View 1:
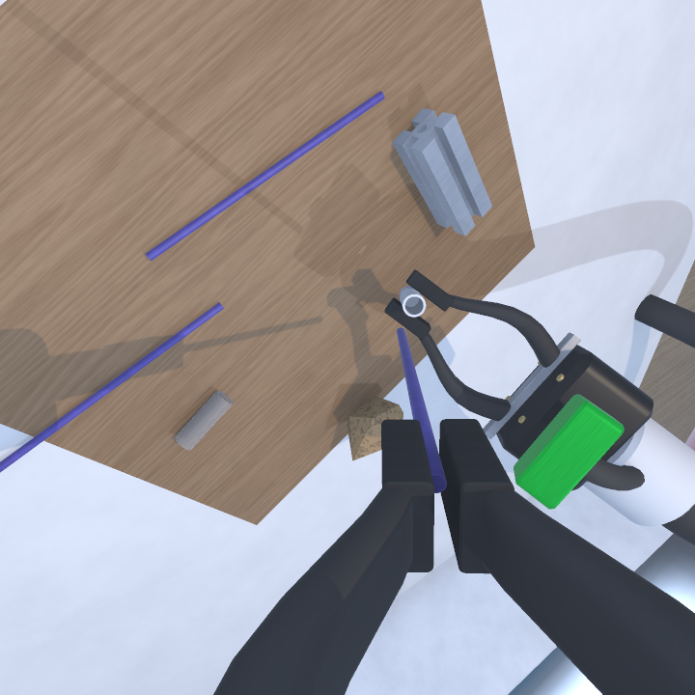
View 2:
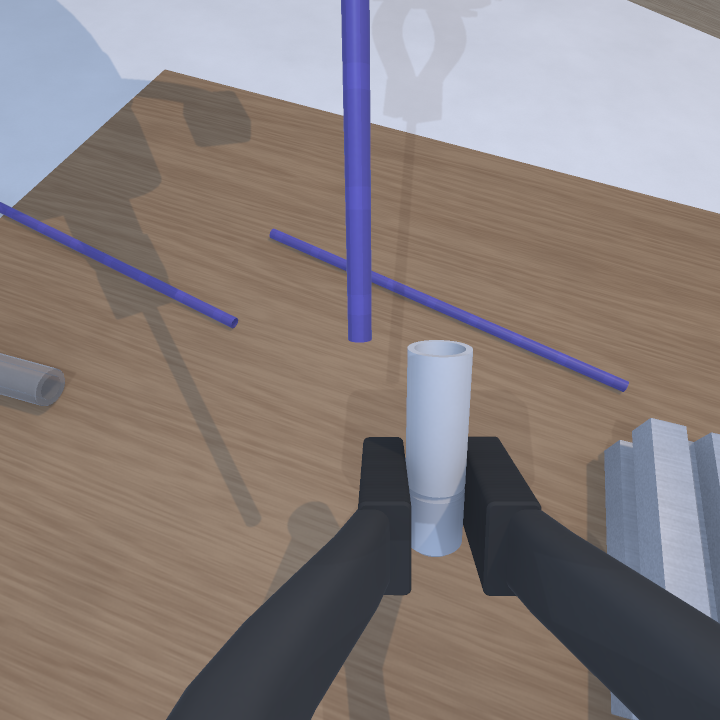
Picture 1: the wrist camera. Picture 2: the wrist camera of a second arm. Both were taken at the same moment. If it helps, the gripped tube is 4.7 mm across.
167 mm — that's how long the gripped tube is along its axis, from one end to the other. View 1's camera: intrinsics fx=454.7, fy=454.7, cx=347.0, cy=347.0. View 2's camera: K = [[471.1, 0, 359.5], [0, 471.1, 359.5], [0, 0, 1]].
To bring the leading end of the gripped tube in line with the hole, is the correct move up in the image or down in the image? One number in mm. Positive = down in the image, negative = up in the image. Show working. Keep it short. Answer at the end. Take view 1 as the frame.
Tip at (400, 331), hole at (414, 305)
Gap along the axis ≈ 2.6 mm
Pushed straight in, it lands at (400, 330)
Its miss has a component of 25.1 px down in the image
Scale that way ≈ 1.7 px/mm
Offset = 25.1 / 1.7 = 14.8 mm
Answer: -14.8
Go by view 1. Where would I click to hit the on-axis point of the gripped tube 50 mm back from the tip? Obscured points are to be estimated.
(405, 353)
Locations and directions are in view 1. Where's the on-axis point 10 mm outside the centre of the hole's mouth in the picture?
(415, 308)
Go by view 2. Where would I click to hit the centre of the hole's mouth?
(439, 348)
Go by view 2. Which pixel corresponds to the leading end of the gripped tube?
(359, 339)
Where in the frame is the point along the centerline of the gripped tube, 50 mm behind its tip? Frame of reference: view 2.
(356, 53)
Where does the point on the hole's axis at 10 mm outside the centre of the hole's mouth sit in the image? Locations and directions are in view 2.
(441, 299)
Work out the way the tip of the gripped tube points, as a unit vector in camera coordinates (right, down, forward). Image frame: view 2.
[0.01, 0.96, 0.29]
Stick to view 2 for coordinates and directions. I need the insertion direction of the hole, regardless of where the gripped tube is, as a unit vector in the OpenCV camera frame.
[0.01, 0.96, 0.29]
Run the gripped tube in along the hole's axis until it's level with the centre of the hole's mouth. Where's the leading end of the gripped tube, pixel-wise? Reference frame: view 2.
(360, 351)
